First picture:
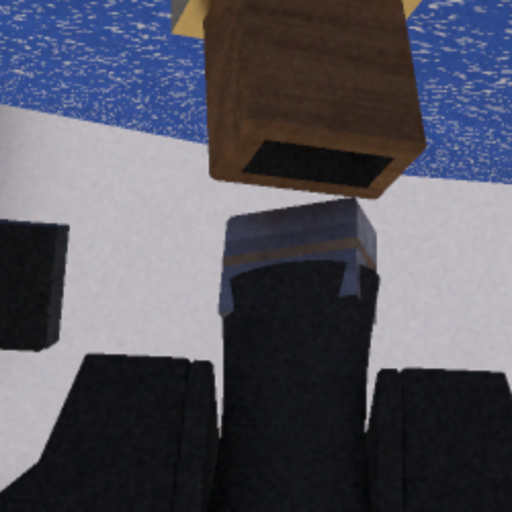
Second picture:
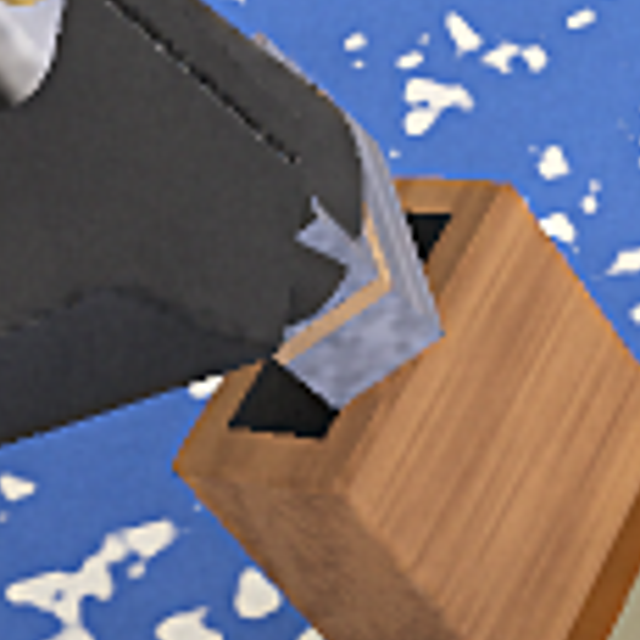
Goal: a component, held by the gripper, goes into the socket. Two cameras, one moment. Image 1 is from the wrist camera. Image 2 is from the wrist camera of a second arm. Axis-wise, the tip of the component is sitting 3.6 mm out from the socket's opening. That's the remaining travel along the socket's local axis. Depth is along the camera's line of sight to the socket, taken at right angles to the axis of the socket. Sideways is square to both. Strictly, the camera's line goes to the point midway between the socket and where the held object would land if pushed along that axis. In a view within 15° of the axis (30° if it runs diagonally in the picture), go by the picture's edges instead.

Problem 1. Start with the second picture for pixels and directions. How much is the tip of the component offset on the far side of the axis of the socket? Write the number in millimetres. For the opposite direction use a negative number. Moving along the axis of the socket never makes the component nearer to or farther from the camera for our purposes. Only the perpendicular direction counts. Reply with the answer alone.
-3

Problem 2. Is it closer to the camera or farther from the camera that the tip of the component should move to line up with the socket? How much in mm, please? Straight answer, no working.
Farther, 3 mm

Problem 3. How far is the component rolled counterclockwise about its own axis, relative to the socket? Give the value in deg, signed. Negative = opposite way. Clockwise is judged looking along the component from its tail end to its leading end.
+42.8

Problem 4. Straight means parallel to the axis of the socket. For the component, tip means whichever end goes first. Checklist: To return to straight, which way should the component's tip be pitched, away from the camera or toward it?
The tip should be pitched 3.3° toward the camera.

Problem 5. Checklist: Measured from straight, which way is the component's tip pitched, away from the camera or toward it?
The tip is pitched 3.3° away from the camera.

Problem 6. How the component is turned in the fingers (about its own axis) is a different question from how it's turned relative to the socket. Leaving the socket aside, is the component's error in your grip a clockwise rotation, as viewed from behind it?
No

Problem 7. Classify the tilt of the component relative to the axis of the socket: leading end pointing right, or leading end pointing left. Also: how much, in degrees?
Right, 8.0°

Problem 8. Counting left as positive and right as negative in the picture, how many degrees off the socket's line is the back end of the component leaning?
8.0°

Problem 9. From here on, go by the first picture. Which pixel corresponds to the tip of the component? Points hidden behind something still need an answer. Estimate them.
(302, 221)

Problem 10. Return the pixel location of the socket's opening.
(318, 165)

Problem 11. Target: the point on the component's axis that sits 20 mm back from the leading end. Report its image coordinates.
(291, 449)

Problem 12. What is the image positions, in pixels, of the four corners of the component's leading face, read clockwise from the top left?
(230, 216), (354, 196), (373, 227), (253, 245)

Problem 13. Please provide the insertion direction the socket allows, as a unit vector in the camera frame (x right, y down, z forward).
[-0.10, -0.81, 0.58]

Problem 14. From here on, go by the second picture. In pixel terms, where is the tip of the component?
(363, 277)

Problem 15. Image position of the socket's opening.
(340, 319)

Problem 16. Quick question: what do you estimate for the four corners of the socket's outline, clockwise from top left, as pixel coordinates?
(356, 208), (453, 214), (323, 440), (225, 427)

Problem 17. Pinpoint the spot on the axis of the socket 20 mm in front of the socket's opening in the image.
(94, 6)

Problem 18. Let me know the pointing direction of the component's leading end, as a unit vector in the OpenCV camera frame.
[0.51, 0.58, 0.63]

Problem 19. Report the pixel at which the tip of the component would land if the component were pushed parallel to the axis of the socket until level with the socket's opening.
(404, 329)

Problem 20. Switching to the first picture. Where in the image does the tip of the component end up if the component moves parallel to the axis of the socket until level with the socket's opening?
(298, 185)
